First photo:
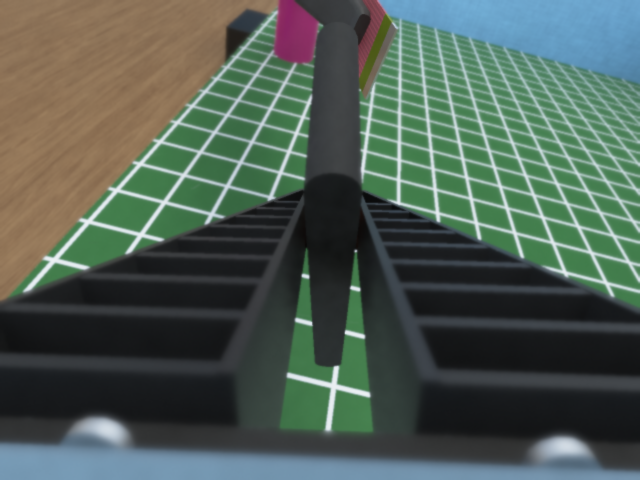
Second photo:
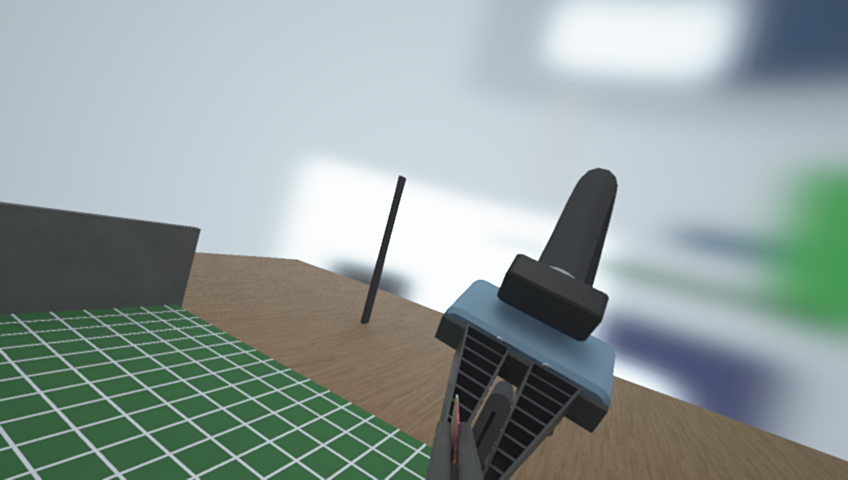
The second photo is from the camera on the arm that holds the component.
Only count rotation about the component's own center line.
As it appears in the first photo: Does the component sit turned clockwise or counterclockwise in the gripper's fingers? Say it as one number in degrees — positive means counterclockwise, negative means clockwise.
8.5
